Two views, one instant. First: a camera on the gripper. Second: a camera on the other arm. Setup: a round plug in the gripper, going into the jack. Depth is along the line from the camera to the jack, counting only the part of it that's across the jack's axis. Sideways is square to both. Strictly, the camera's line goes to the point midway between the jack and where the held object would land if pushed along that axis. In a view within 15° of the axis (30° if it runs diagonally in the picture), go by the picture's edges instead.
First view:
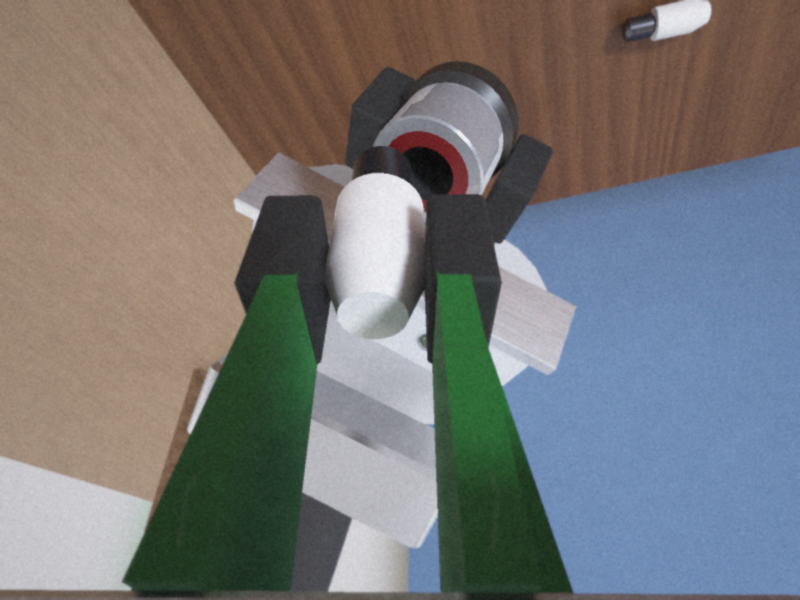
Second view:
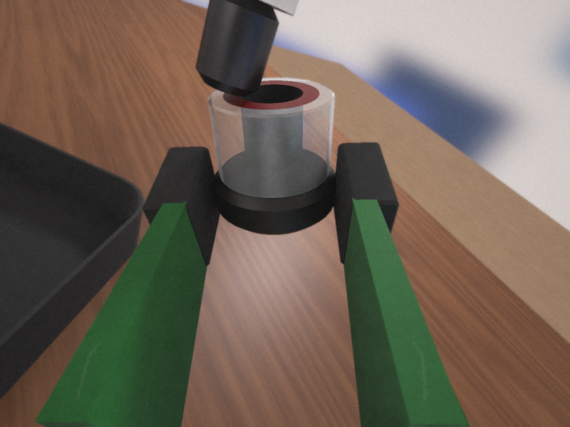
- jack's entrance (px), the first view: (424, 174)
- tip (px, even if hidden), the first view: (382, 168)
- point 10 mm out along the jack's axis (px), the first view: (404, 203)
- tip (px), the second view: (225, 87)
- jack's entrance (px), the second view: (271, 93)
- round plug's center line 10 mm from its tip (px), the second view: (241, 25)
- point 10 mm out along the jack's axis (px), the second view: (268, 30)
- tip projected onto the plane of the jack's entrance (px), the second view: (226, 97)
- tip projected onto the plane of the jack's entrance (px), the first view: (386, 164)

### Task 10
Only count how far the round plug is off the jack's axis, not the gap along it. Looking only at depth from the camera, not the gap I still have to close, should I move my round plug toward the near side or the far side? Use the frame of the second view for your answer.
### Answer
Toward the far side.

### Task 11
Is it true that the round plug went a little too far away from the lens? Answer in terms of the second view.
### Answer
No

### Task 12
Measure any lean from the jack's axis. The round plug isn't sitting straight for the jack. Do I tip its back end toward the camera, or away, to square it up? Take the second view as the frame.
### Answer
Toward

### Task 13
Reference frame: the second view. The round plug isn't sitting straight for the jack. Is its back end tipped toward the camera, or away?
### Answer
Away

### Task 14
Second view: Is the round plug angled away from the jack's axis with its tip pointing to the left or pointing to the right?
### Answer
left

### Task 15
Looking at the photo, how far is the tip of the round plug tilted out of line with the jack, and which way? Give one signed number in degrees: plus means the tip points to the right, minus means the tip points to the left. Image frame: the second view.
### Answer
-22°
